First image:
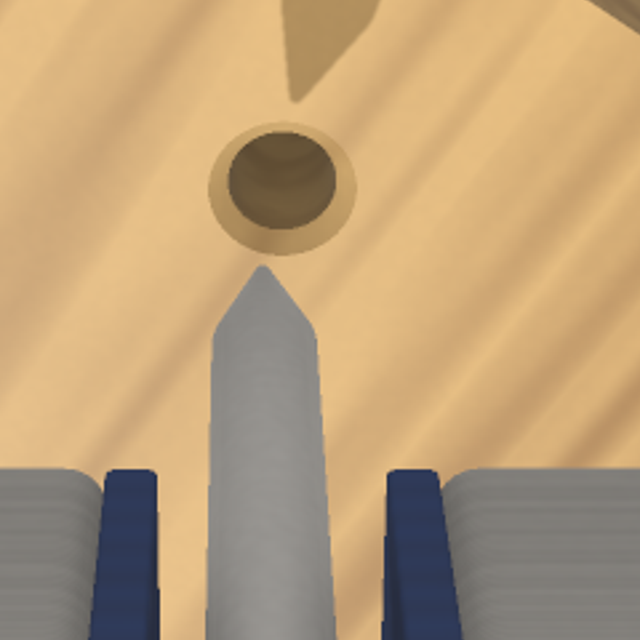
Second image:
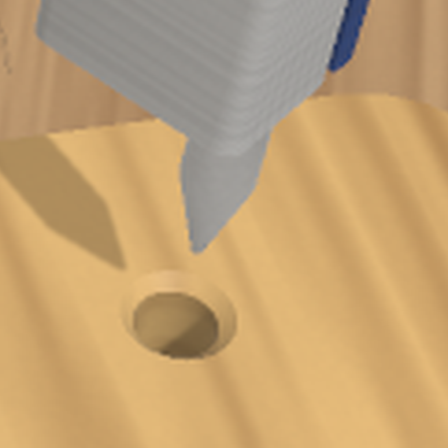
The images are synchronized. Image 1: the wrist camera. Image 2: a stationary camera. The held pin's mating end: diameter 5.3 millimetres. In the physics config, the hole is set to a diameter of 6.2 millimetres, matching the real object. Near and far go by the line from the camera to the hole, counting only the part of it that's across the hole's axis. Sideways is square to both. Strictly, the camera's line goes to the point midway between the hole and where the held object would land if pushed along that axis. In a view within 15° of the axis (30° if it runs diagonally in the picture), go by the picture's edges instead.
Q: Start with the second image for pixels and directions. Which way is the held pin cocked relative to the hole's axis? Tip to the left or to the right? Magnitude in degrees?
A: 0.0°

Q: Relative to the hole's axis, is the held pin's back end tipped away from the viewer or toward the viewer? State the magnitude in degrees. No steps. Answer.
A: Away, 0.1°

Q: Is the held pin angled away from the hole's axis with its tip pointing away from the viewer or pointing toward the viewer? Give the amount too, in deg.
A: Toward, 0.1°

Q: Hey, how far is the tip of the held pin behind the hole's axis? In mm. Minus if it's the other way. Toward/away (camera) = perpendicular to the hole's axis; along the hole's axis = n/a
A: -1.3

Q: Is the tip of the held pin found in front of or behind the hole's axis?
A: In front
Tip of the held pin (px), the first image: (262, 271)
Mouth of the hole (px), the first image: (282, 189)
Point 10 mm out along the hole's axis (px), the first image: (285, 272)
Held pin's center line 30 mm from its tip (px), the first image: (270, 616)
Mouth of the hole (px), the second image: (178, 314)
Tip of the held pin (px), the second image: (196, 250)
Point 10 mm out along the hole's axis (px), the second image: (203, 225)
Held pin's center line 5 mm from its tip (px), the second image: (209, 203)
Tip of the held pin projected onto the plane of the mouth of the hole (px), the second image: (174, 328)
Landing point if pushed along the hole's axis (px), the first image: (261, 199)

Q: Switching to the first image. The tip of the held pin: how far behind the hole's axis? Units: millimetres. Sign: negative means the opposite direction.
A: 0.6

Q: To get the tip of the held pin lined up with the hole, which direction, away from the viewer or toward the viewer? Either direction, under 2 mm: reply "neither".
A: neither

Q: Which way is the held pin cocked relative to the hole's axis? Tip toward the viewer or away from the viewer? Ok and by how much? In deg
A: 0.0°
